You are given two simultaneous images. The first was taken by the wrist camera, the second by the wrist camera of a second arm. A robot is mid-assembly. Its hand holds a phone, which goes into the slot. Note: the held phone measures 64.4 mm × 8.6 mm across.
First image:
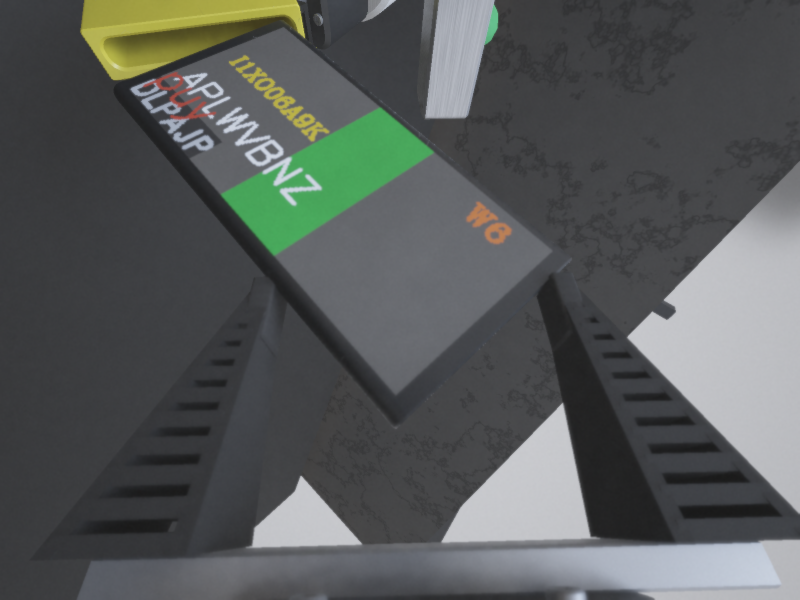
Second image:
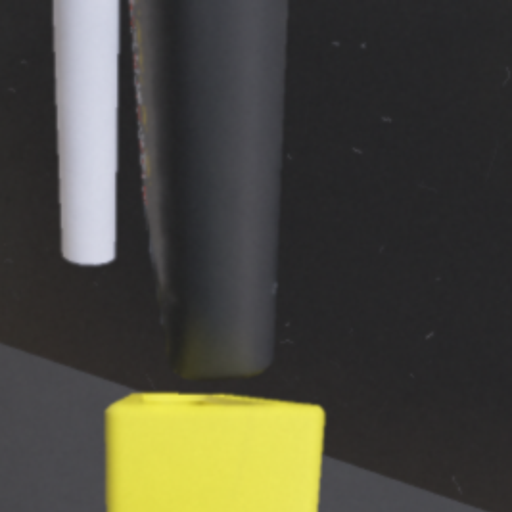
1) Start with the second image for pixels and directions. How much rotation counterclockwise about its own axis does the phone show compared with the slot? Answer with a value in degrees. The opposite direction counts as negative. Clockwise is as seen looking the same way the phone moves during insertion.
+1

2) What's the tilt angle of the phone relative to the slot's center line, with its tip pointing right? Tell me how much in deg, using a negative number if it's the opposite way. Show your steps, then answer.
Tip at (190, 278)
20 mm back along its center line: (183, 64)
If it were straight, that would be at (194, 80)
The difference has a component of 11.3 px left
At about 9.6 px/mm, that's 11.3 / 9.6 = 1.2 mm
Its back end leans asin(1.2 / 20) = 3° that way, so its tip points right
So: +3

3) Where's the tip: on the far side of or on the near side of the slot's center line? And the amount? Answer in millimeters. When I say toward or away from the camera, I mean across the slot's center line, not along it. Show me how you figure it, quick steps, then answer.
The second image: tip at (190, 278), slot at (186, 398)
The first image: tip at (210, 61), slot at (206, 42)
Let g be the gap along the axis, d the offset away from the second image's camera, and s the offset to the right in the second image
s ≈ 0.2 mm
In the second image it looks 13.6 mm out along the axis: 1.0 g + 0.02 d = 13.6
In the first image it looks 0.0 mm across the axis (right is positive): -0.99 d - 0.13 s = 0.0
Solving: g = 13.6 mm, d = 0.0 mm
So: 0.0 mm

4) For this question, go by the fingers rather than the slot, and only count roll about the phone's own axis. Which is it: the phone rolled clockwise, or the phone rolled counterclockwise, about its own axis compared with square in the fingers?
Clockwise

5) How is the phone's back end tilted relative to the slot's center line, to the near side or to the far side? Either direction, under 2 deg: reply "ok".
Near side

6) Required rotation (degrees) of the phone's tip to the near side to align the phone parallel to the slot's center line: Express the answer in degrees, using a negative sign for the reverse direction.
+22

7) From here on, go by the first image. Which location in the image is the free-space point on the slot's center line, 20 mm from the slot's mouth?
(212, 71)

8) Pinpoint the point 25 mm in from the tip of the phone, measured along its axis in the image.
(250, 100)

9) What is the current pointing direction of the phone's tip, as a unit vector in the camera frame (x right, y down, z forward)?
[-0.67, -0.69, 0.26]

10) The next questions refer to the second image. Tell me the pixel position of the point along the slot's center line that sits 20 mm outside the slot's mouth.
(190, 218)

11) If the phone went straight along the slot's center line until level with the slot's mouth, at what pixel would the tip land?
(188, 398)

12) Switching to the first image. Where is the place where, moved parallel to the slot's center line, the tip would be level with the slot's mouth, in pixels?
(205, 42)

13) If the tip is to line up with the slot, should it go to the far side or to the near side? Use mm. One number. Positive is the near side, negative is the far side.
-0.2

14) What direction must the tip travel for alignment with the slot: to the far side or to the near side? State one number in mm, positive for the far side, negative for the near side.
+0.2
